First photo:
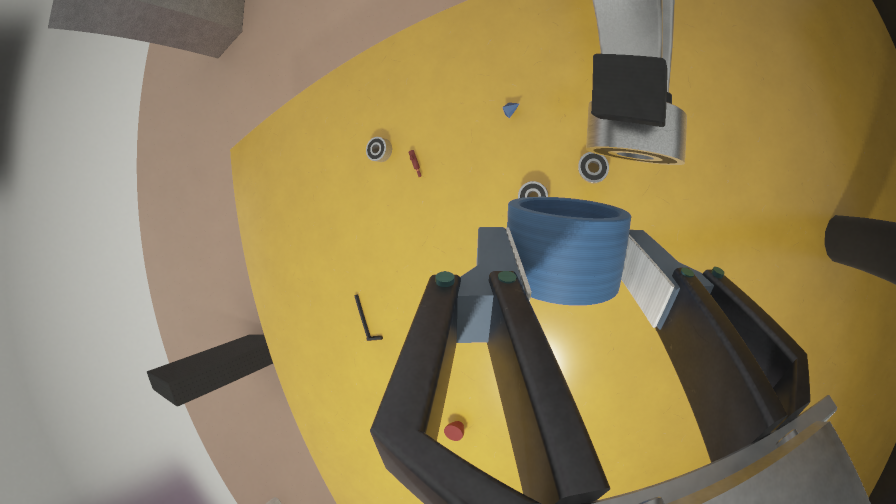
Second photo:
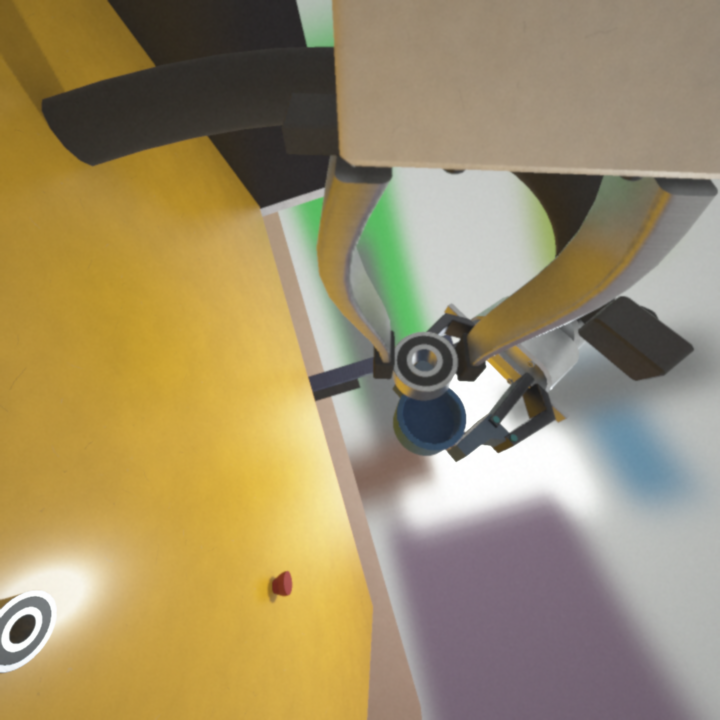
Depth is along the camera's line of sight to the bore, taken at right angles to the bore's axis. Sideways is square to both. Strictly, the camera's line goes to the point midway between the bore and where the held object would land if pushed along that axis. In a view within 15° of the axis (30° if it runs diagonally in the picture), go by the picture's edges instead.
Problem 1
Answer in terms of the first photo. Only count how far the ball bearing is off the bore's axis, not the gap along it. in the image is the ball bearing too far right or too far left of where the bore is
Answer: too far right
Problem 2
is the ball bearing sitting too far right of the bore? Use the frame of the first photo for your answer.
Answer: yes
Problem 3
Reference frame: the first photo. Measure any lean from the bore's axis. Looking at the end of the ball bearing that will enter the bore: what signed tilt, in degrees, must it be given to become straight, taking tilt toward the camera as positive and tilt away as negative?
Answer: -6°
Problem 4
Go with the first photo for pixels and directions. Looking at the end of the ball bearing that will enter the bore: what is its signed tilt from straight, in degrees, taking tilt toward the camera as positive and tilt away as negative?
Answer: 6°
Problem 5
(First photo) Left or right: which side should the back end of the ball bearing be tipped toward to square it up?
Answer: Left
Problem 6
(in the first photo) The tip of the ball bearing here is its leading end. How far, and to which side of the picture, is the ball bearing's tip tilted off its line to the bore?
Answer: 2° to the left
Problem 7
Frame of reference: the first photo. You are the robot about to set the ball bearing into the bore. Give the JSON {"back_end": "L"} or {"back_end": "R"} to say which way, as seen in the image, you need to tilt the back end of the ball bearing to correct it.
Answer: {"back_end": "L"}
